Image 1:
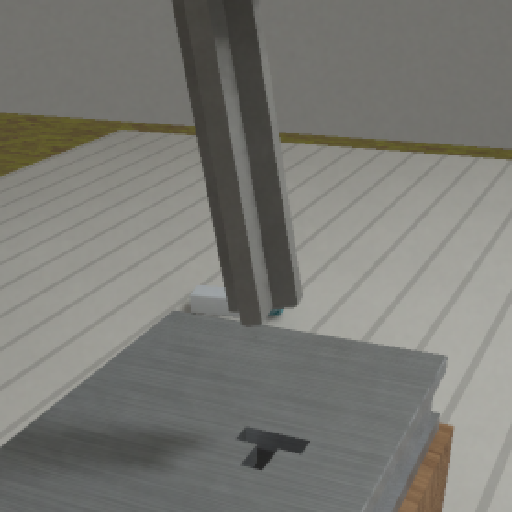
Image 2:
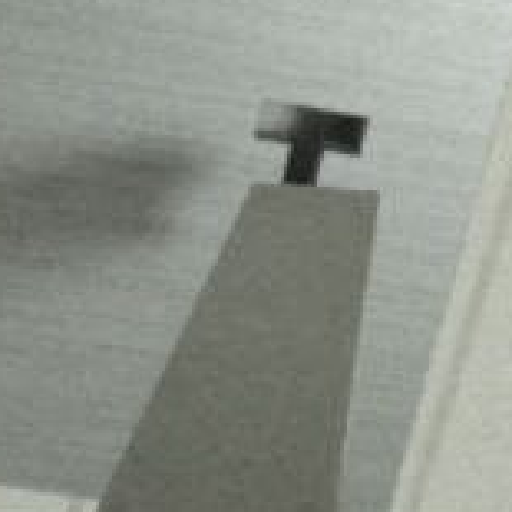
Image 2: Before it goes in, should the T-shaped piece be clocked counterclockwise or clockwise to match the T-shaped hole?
clockwise

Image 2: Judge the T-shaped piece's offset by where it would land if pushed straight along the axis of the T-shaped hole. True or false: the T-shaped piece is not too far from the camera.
True

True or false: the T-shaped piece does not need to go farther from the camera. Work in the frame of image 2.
False

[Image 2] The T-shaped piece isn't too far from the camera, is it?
No, it isn't.

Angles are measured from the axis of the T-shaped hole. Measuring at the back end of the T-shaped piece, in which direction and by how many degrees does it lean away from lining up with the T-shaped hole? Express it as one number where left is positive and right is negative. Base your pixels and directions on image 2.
+10°

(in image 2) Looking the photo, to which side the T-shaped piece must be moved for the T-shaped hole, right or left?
Right

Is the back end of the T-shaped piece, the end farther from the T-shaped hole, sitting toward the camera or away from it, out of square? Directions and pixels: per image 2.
Toward the camera
